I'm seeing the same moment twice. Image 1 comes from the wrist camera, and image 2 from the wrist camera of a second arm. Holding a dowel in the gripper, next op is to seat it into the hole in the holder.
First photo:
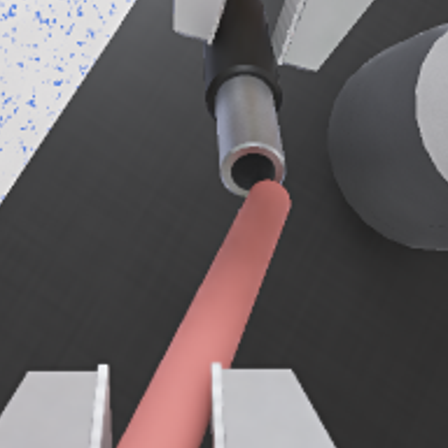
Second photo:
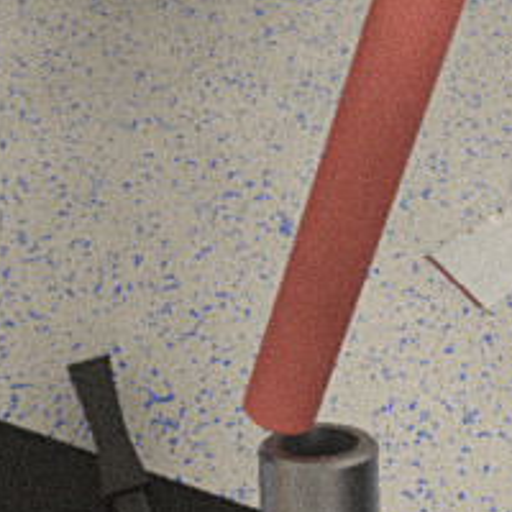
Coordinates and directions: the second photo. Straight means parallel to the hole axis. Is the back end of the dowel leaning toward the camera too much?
Yes
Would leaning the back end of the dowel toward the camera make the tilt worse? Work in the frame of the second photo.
Yes
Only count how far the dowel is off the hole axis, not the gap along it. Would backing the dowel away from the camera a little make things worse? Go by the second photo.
Yes
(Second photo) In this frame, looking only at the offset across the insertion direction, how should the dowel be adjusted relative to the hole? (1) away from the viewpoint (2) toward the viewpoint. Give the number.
2
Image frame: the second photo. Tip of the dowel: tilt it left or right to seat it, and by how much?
Right by 18°
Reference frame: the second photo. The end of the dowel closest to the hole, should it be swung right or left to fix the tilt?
It should be swung right.
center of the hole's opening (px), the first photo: (253,172)
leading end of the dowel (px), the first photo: (269,200)
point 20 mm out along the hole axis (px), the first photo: (266,275)
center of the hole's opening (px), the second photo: (318,442)
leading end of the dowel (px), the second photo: (277,415)
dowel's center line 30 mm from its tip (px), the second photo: (403,45)
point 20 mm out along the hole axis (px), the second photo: (311,176)
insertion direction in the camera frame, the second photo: [0.01, 0.98, 0.21]
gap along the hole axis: 1 mm
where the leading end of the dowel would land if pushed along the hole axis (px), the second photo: (277,428)
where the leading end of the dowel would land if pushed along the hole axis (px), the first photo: (268,195)
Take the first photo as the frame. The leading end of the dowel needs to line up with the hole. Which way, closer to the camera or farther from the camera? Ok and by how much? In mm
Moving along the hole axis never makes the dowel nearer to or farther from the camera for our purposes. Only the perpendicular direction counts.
closer, 4 mm
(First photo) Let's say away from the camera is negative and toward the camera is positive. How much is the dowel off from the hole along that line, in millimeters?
-4 mm
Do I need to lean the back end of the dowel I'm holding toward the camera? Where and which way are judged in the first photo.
No.
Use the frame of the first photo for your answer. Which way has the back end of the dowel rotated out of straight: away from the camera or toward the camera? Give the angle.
Toward the camera, 18°
